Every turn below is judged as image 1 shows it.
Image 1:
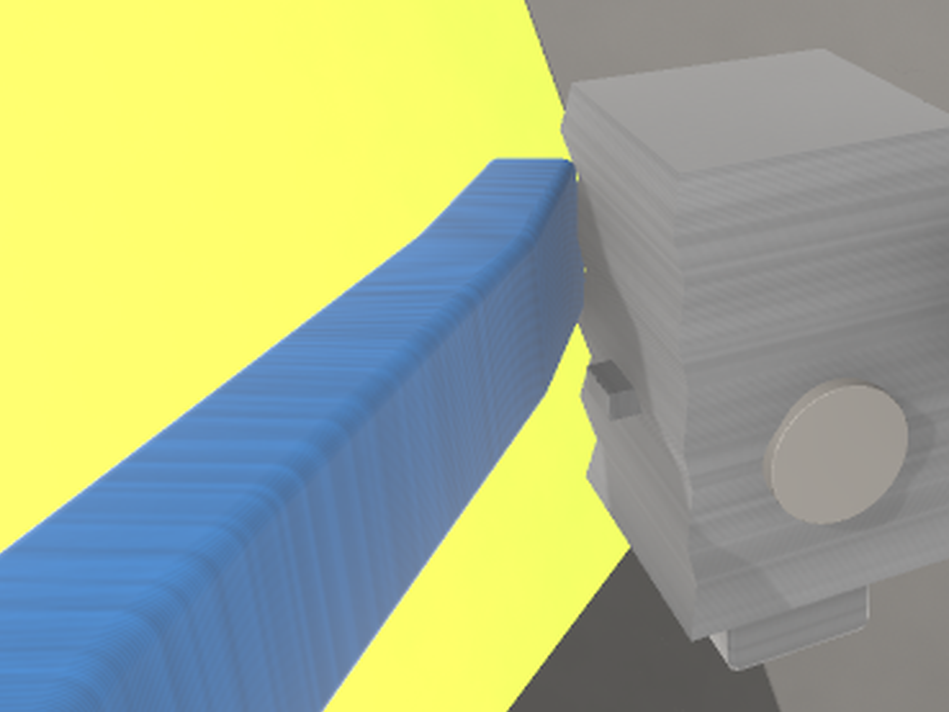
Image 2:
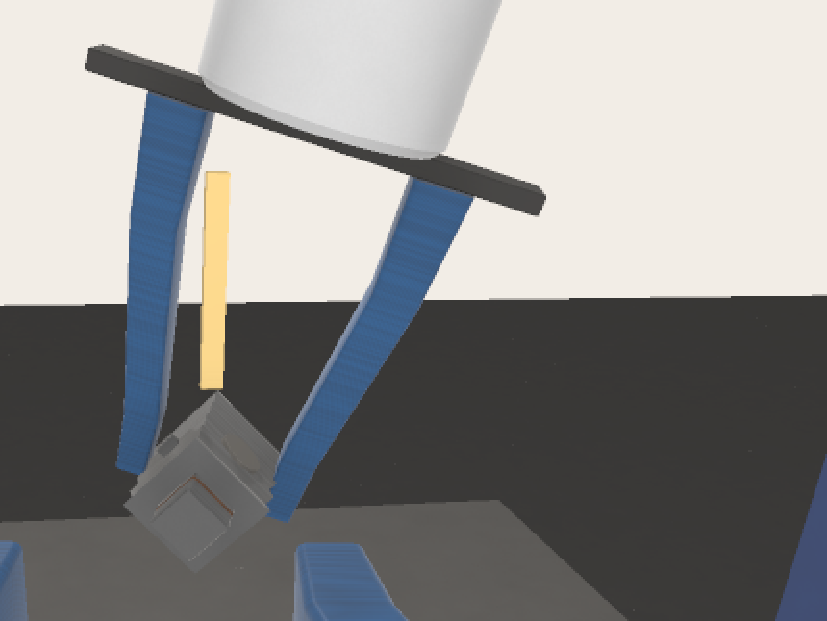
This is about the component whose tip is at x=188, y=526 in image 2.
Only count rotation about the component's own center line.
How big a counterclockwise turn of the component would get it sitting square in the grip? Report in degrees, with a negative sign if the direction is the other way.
-28.9
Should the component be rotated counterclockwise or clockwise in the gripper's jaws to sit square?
clockwise
